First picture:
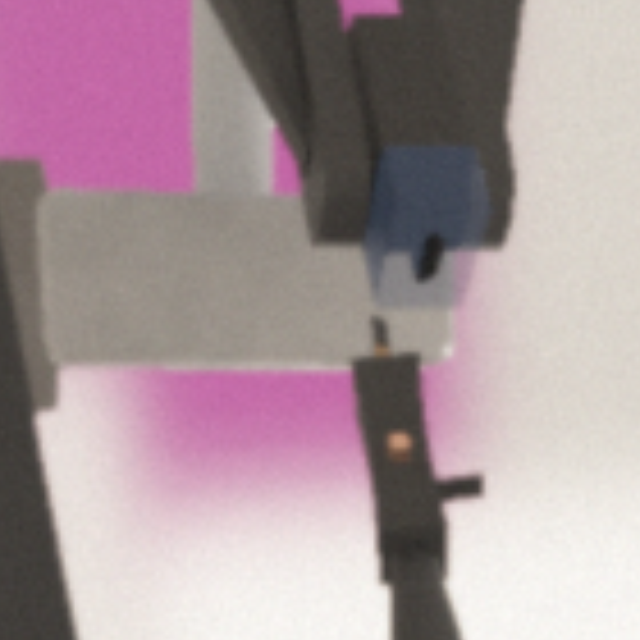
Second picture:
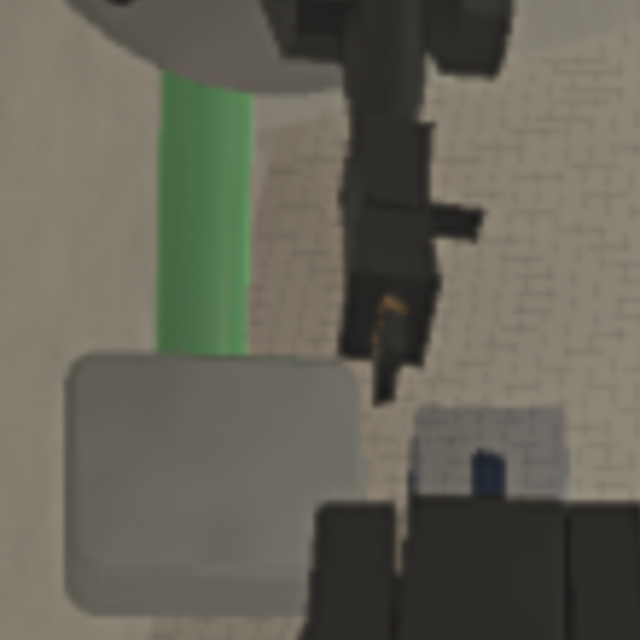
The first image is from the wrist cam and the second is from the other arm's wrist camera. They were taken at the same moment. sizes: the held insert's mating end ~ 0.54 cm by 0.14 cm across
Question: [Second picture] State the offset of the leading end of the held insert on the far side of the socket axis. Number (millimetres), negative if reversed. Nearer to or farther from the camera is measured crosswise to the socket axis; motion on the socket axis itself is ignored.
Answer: 1.1

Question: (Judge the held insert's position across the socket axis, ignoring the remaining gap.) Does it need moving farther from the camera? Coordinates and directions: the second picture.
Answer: No.

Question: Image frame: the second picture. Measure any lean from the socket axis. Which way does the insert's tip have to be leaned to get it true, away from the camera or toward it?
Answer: Away

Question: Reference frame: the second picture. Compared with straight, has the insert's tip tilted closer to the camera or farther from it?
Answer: Closer to the camera.

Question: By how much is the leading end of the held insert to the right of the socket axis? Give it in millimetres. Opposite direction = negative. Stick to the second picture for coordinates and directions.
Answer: -6.7

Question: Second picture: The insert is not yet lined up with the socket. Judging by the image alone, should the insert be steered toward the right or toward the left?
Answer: Toward the right

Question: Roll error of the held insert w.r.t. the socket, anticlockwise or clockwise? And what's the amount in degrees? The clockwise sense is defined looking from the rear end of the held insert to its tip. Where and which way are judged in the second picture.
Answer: anticlockwise, 11°

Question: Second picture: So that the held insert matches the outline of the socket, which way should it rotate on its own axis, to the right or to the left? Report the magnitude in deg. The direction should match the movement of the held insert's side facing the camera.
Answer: left, 11°

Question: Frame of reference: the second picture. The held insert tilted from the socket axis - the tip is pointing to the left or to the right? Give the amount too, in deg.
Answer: right, 4°

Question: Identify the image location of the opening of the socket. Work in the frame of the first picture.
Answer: (431, 258)

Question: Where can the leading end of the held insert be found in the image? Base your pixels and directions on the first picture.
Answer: (379, 337)

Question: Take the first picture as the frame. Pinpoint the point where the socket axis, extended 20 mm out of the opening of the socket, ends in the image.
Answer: (475, 433)

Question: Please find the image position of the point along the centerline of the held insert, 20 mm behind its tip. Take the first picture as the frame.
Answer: (406, 514)

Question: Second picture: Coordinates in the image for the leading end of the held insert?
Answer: (388, 376)

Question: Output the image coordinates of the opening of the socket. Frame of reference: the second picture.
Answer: (490, 484)

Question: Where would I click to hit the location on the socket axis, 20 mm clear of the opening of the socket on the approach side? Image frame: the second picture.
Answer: (500, 264)

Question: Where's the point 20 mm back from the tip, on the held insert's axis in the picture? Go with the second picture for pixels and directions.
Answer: (386, 195)

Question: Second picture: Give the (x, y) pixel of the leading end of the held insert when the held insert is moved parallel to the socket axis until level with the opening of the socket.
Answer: (377, 489)

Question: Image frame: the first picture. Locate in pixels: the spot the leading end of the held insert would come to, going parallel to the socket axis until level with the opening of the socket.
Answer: (360, 253)
